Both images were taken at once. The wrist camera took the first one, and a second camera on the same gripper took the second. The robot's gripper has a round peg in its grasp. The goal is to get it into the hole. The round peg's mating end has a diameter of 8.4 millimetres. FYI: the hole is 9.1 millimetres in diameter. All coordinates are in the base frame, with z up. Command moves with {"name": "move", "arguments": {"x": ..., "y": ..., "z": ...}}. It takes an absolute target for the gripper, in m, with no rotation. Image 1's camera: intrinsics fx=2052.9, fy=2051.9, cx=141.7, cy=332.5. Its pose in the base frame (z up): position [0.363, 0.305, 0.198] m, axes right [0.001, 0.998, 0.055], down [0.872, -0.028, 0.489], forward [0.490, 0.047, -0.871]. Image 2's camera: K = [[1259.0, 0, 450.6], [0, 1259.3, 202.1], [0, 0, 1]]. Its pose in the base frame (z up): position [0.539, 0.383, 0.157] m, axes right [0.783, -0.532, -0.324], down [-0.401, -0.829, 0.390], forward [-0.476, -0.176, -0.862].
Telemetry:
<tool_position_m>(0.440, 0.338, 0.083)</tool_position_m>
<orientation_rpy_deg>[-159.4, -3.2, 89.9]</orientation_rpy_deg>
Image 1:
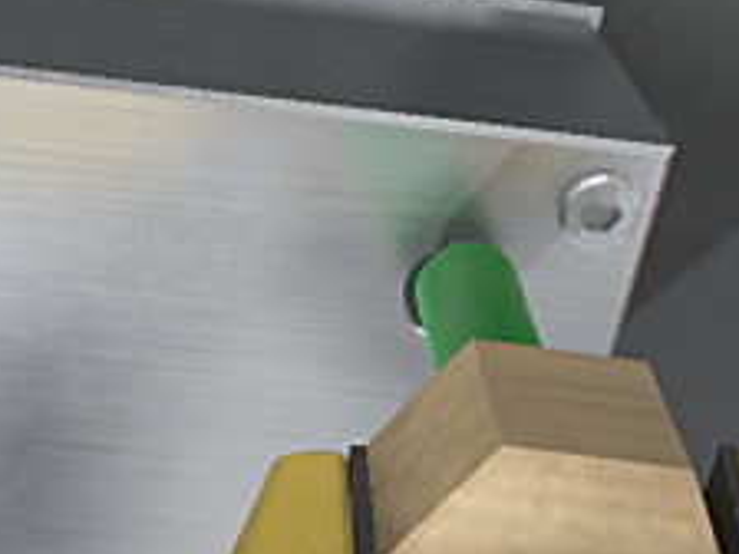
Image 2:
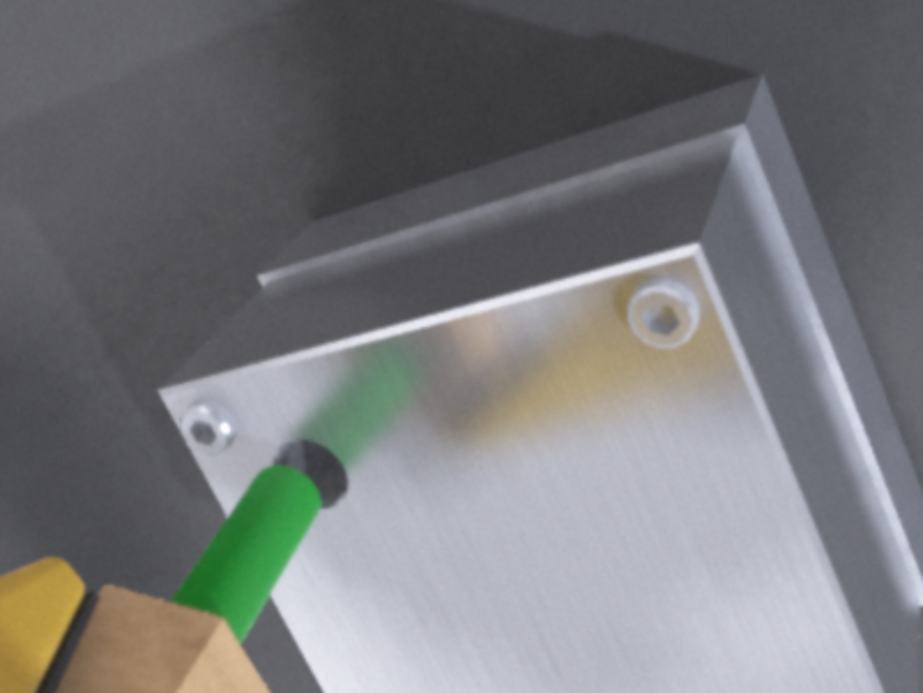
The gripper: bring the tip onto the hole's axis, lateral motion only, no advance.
{"name": "move", "arguments": {"x": 0.442, "y": 0.338, "z": 0.083}}
